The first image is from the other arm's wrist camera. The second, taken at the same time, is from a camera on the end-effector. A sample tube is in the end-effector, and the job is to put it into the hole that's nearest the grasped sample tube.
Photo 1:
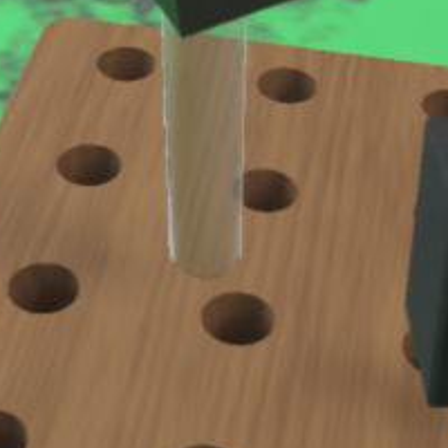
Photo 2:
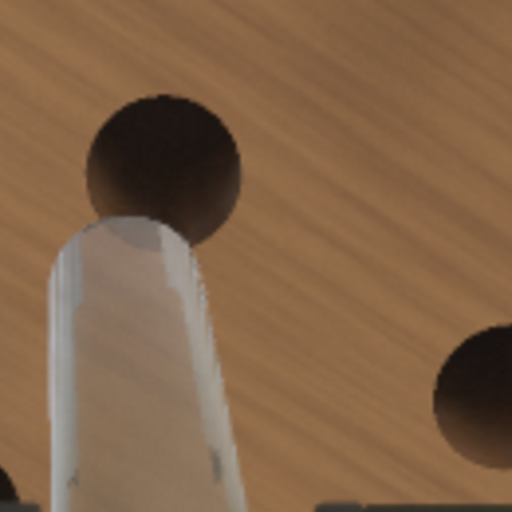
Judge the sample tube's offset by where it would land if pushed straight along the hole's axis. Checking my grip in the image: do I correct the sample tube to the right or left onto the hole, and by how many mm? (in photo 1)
Right, 6.0 mm
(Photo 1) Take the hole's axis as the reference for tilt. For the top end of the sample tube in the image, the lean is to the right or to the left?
left
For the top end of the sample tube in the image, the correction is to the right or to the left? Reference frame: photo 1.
right
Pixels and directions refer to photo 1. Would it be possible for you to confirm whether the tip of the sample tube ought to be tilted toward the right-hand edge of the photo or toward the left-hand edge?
It ought to be tilted toward the left-hand edge.
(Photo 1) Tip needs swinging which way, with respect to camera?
Toward the camera.
